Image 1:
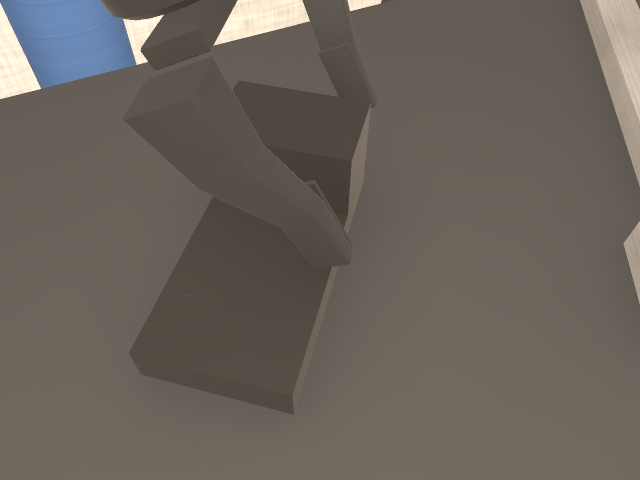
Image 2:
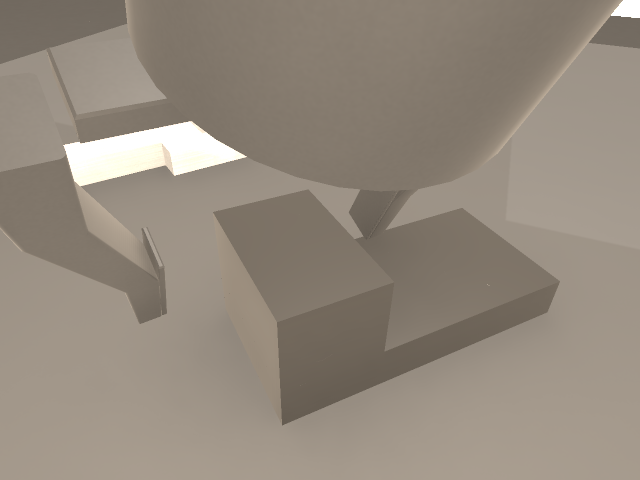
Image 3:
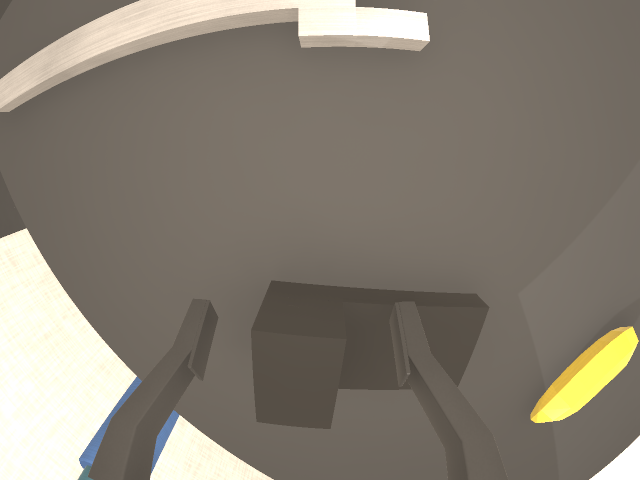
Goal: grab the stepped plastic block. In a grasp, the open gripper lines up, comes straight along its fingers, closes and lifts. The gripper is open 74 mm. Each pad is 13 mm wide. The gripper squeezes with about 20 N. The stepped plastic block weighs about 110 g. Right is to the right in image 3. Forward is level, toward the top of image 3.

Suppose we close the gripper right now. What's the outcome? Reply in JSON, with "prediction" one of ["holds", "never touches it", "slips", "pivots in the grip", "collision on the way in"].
{"prediction": "holds"}
